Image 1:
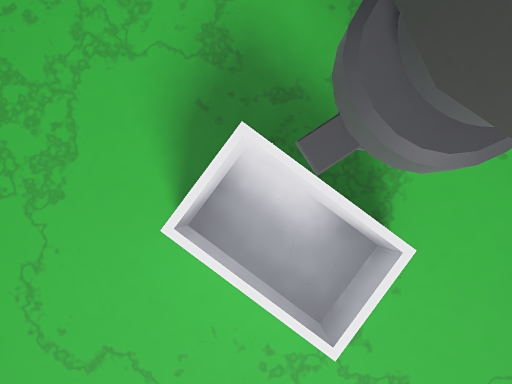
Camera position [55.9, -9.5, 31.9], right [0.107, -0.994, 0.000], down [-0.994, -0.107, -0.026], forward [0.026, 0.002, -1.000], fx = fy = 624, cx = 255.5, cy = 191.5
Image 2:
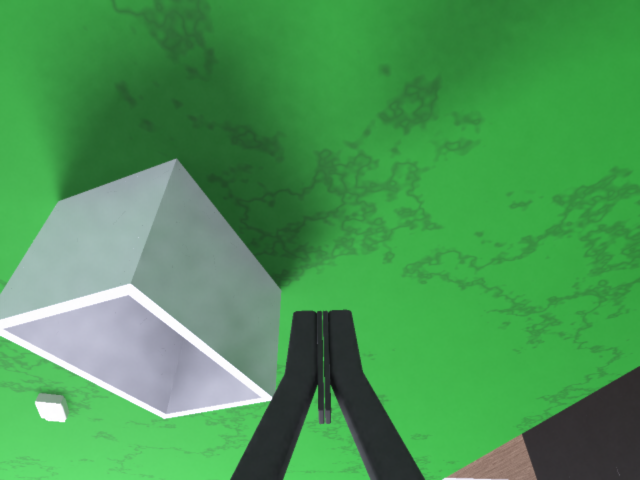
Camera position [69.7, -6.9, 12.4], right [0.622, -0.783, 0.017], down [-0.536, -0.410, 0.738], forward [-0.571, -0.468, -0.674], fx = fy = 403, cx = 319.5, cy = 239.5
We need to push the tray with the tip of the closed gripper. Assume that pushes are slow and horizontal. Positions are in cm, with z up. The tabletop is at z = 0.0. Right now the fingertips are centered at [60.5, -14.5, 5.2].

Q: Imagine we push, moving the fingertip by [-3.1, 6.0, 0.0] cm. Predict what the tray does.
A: It slides, and turns counterclockwise by about 30° (seen from above).
